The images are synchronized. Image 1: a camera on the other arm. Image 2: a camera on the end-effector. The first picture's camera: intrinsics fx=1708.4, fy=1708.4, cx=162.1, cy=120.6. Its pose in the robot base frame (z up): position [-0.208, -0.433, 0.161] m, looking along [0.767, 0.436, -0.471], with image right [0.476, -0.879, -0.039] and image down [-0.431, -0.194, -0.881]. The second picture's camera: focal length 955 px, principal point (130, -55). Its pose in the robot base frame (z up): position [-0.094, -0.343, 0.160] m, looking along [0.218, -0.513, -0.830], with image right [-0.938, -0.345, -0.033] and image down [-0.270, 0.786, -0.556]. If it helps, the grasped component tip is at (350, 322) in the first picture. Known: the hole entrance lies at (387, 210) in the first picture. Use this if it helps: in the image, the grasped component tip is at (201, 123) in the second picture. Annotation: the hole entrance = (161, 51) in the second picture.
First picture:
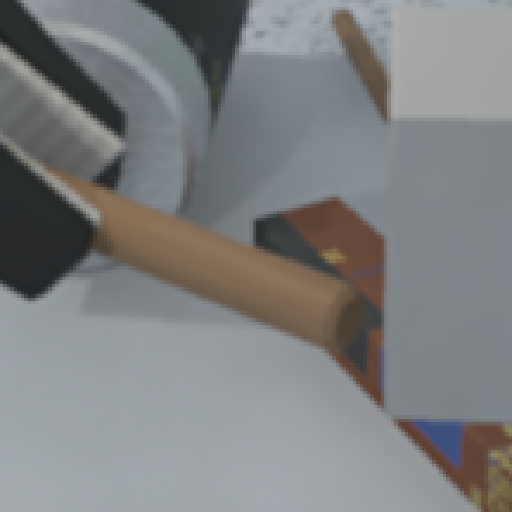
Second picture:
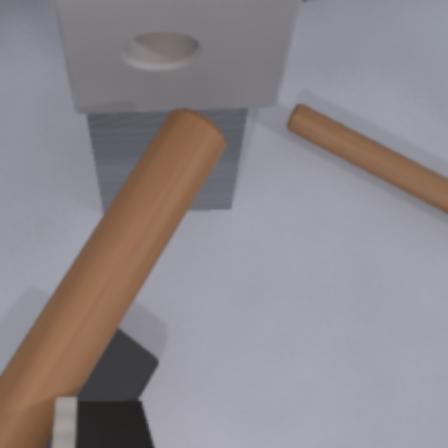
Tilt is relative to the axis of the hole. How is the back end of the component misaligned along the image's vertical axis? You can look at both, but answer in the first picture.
Tilted up
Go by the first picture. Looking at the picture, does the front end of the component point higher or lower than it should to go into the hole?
lower
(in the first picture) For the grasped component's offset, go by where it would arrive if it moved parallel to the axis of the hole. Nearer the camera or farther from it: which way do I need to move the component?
Nearer the camera.
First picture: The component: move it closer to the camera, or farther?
Closer
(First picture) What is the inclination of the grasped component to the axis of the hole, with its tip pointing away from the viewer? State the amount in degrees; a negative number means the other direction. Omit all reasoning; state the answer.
-29
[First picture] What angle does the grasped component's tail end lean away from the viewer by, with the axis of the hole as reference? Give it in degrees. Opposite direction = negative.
29
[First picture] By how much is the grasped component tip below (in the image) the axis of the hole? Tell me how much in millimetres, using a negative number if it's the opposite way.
10.6
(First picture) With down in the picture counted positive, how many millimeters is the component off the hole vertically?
10.6 mm
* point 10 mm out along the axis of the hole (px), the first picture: (280, 207)
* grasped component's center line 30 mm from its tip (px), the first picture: (114, 226)
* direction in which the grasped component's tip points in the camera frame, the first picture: [0.76, 0.27, -0.59]
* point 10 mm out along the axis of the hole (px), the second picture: (165, 150)
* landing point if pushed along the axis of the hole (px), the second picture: (199, 94)
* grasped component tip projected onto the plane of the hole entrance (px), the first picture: (384, 323)
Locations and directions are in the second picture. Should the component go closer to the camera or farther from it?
Closer
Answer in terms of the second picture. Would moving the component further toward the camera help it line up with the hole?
Yes
